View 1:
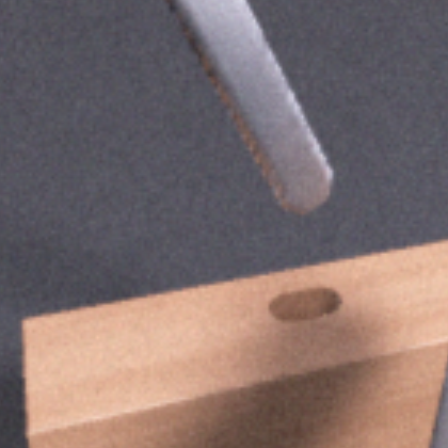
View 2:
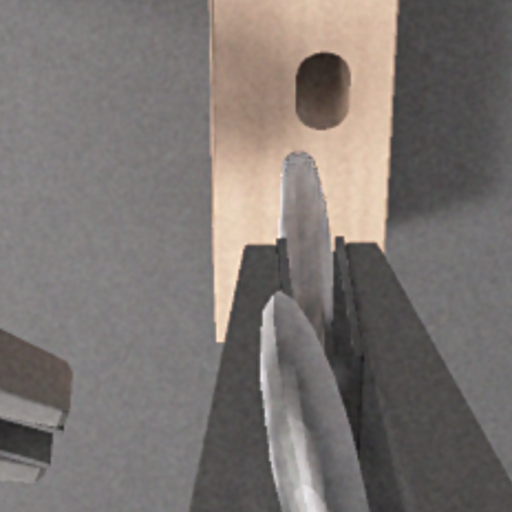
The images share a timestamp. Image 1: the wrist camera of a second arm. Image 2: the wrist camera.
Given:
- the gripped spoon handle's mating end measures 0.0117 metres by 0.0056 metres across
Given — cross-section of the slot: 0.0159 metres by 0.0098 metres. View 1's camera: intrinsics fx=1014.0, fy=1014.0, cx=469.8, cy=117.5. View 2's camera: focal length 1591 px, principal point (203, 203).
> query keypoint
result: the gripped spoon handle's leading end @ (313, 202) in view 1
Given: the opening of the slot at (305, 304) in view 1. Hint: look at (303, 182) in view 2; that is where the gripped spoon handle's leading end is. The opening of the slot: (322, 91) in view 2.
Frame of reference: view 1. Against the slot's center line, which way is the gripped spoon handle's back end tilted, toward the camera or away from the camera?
Toward
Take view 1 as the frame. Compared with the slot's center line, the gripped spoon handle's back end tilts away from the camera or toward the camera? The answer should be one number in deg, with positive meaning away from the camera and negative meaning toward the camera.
-9
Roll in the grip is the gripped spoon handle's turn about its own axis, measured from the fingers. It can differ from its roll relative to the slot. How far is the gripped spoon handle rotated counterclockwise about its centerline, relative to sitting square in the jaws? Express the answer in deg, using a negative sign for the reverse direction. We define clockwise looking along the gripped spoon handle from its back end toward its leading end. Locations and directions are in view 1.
14
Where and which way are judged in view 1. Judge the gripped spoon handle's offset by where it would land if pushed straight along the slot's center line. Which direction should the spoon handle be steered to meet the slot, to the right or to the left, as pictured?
It should be steered to the left.
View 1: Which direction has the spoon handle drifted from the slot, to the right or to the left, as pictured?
It has drifted to the right.
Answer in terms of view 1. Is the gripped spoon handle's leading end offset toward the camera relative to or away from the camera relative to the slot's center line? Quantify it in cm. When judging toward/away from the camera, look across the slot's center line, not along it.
Toward, 0.5 cm
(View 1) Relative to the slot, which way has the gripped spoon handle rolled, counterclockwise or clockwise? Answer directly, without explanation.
Counterclockwise
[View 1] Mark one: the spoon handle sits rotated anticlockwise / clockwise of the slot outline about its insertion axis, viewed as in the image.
anticlockwise
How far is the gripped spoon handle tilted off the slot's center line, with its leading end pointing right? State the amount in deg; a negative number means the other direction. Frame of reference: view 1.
20
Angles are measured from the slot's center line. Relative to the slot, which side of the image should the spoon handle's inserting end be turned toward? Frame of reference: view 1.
Left
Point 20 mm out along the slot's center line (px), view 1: (305, 229)
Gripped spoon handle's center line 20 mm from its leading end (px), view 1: (275, 130)
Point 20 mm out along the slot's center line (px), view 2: (332, 147)
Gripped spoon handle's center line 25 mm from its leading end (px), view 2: (305, 210)
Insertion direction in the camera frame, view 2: [-0.02, -0.53, 0.85]
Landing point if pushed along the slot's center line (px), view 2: (291, 93)
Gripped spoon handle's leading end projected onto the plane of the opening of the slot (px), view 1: (313, 320)
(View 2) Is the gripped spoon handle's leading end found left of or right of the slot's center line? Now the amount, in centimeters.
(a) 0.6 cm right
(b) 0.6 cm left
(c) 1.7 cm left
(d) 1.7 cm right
b
